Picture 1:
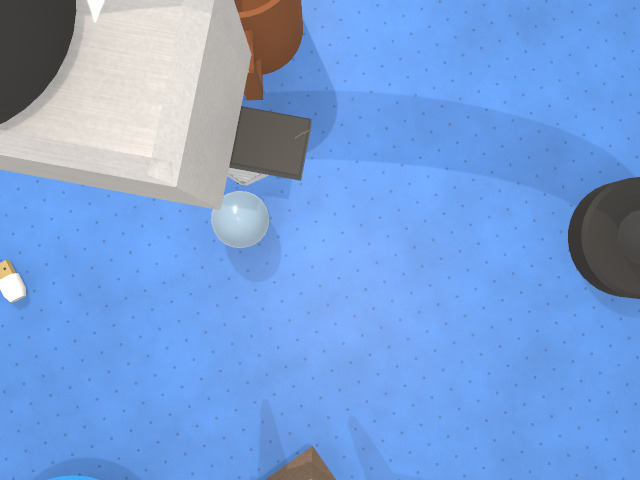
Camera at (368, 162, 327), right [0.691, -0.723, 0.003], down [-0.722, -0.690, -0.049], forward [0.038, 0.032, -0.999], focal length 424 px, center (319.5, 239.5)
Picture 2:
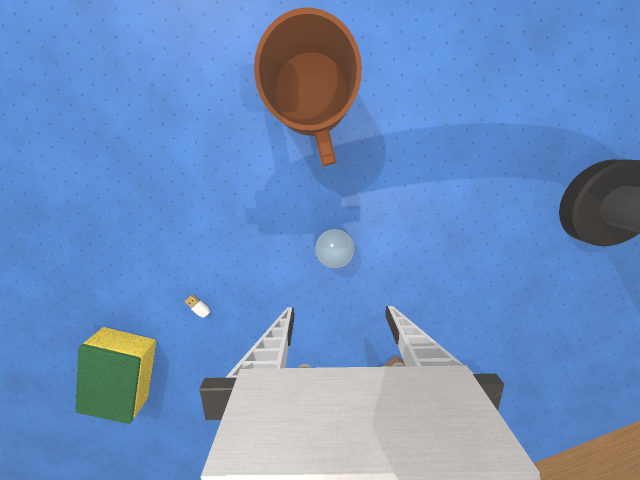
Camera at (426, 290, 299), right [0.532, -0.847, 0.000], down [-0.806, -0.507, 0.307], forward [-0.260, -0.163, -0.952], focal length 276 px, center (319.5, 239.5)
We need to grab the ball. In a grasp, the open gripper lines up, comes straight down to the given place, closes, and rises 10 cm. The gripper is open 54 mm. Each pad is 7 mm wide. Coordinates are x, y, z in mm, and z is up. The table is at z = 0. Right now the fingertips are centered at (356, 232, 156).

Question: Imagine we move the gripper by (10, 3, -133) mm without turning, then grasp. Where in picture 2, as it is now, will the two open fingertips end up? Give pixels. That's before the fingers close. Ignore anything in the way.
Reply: (308, 232) and (360, 231)

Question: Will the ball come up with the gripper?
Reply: No

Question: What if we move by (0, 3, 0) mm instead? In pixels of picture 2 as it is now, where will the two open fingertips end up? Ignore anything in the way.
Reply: (290, 310) and (381, 309)

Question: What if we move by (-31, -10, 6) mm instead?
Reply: (281, 363) and (370, 362)

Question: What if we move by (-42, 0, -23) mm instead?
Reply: (266, 338) and (342, 336)

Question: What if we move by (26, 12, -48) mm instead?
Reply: (304, 241) and (378, 240)
